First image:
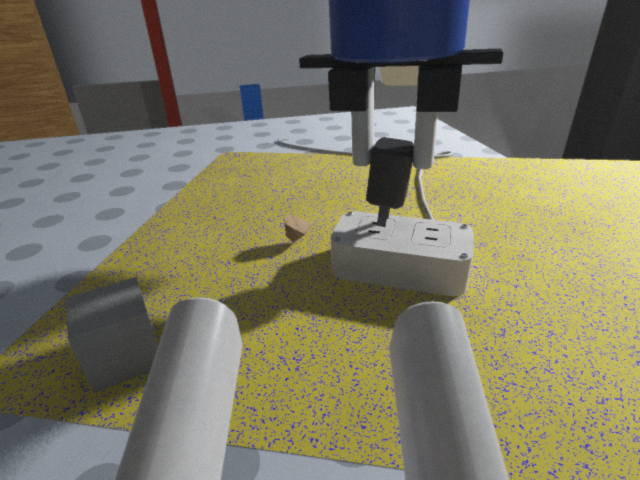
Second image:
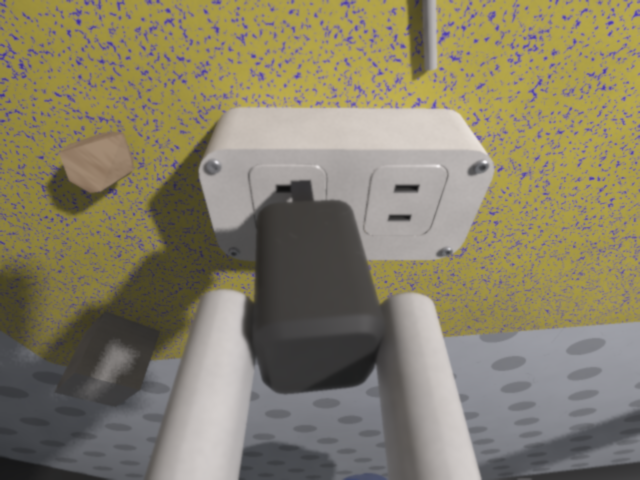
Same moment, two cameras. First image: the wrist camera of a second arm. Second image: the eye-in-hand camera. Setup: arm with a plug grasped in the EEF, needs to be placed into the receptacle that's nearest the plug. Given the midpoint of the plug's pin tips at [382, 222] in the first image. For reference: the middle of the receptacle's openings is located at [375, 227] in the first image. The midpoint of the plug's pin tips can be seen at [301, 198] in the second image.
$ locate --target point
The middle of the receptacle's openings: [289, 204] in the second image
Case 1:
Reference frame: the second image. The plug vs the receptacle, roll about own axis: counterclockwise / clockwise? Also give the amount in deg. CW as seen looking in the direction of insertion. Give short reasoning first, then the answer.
Across its tip, its midline runs from [291, 198] to [310, 197]
Matched to the receptacle, that would run from [291, 198] to [310, 197]
So it's rolled about 0°
Final answer: 0 degrees

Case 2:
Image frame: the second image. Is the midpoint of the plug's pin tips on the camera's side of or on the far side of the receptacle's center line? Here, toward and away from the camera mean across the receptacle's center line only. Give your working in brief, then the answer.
The second image: tip at [301, 198], receptacle at [289, 204]
The first image: tip at [382, 222], receptacle at [375, 227]
Let g be the gap along the axis, d the offset away from the second image's camera, and s the offset to the right in the second image
s ≈ 3.8 mm
In the second image it looks -2.2 mm out along the axis: 0.63 g + 0.78 d - 0.02 s = -2.2
In the first image it looks 3.8 mm out along the axis: 0.87 g - 0.48 d - 0.11 s = 3.8
Solving: g = 2.3 mm, d = -4.6 mm
Final answer: Camera's side

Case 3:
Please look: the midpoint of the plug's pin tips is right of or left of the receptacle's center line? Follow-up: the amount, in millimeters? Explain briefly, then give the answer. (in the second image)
Tip at [301, 198], receptacle at [289, 204]
Gap along the axis ≈ 2.3 mm
Pushed straight in, it lands at [301, 193]
Its miss has a component of 11.4 px right
Scale that way ≈ 3.03 px/mm
Offset = 11.4 / 3.03 = 3.8 mm
Final answer: Right, 3.8 mm

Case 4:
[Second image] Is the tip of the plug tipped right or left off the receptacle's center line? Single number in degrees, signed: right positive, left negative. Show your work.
Tip at [301, 198]
50 mm back along its center line: [317, 337]
If it were straight, that would be at [297, 339]
The difference has a component of 19.8 px right
At about 4.57 px/mm, that's 19.8 / 4.57 = 4.3 mm
Its back end leans asin(4.3 / 50) = 5° that way, so its tip points left
Final answer: -5
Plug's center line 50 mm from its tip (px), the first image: [393, 154]
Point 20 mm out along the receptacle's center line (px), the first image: [376, 201]
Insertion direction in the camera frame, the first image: [0.03, 0.85, 0.52]
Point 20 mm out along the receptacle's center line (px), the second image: [286, 247]
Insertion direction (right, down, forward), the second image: [-0.02, -0.71, 0.71]
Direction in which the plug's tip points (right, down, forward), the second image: [-0.11, -0.69, 0.71]
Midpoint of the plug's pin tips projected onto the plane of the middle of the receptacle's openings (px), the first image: [382, 225]

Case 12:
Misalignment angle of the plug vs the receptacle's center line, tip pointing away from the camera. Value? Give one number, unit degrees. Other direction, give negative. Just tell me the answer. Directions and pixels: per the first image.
0
